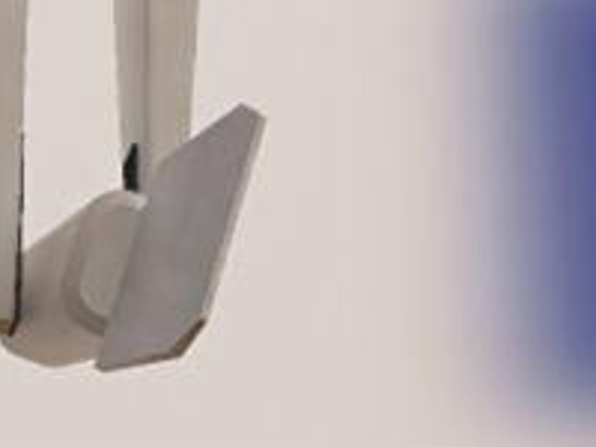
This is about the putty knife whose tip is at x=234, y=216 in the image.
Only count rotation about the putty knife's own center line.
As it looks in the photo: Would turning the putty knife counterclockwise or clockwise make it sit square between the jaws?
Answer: Counterclockwise
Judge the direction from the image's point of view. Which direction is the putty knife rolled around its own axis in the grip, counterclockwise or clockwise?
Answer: Clockwise
